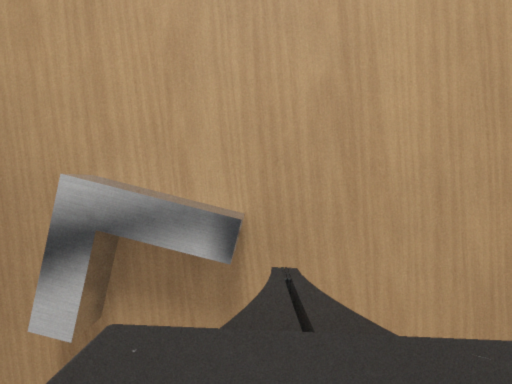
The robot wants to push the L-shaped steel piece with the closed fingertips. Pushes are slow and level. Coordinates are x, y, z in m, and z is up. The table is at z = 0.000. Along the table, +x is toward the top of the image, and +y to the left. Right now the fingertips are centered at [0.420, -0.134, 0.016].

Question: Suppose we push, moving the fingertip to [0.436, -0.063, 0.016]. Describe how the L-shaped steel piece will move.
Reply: It slides along with almost no turn.

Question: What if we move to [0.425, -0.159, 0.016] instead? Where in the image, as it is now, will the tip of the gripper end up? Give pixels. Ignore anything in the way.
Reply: [321, 268]
